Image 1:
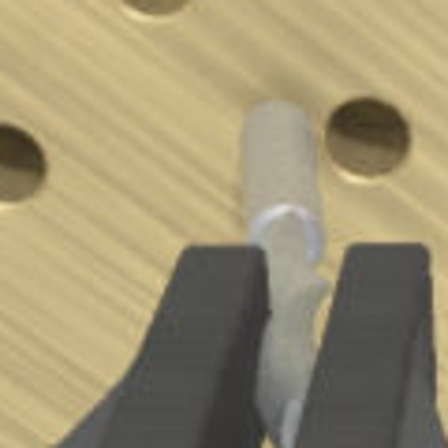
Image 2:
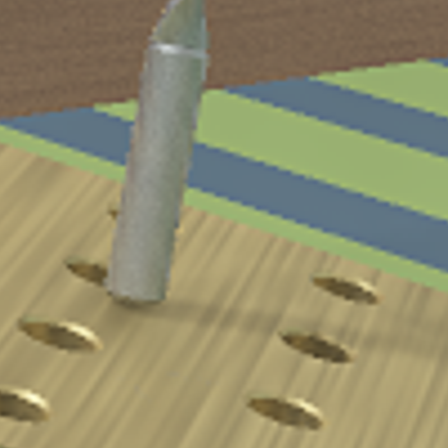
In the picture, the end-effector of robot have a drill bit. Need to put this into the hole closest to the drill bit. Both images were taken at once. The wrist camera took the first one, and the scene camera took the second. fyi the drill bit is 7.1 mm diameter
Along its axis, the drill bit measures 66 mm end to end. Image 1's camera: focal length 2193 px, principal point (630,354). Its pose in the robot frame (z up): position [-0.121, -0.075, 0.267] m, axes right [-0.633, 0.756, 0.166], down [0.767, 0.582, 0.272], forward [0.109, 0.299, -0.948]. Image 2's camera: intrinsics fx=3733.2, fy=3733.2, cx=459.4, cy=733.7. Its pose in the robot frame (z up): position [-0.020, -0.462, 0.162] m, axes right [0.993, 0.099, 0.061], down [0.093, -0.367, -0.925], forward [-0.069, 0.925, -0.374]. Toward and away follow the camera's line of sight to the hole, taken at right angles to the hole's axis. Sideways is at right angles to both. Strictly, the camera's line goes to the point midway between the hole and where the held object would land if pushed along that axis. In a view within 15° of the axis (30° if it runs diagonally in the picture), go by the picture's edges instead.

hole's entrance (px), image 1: (366,140)
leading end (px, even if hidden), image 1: (276,131)
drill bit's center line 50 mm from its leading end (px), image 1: (295,344)
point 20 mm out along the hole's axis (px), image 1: (345,218)
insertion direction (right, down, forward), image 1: [-0.01, -0.45, 0.89]
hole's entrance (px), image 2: (104,273)
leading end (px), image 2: (134,298)
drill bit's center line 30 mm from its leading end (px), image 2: (180,40)
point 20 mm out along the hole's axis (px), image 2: (150,113)
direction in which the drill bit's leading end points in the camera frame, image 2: [-0.20, 0.94, 0.27]
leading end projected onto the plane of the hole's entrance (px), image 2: (132,303)
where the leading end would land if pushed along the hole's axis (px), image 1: (277,129)
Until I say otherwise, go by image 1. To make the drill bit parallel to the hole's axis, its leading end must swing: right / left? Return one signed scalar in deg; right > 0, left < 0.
9
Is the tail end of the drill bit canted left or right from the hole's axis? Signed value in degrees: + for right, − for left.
9
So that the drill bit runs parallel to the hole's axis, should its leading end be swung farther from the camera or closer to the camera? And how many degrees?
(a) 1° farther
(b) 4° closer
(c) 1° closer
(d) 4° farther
b
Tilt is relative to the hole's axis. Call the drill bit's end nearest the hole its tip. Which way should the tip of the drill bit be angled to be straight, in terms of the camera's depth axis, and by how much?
Toward the camera, 4°
